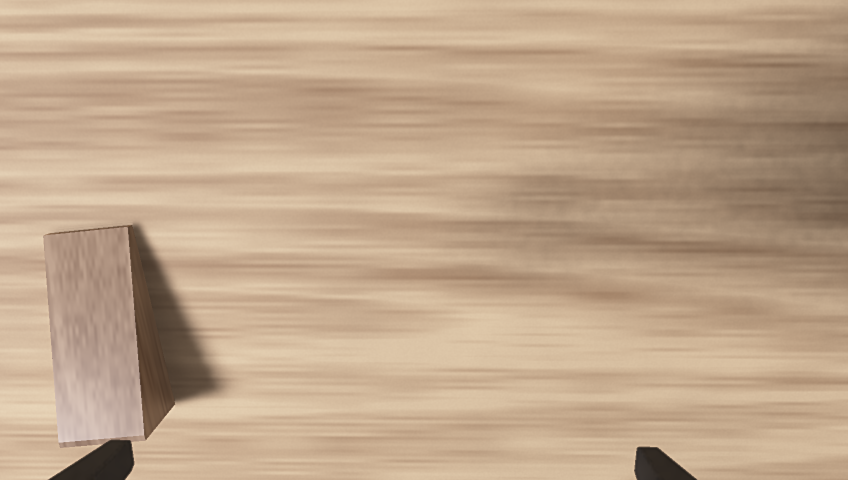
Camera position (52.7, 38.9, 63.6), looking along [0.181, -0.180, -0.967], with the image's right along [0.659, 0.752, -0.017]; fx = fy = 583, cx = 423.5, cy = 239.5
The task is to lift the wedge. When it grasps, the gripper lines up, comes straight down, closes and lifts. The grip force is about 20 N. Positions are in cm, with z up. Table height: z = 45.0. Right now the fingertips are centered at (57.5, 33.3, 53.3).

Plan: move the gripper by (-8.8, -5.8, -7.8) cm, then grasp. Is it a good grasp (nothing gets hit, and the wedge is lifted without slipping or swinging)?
No
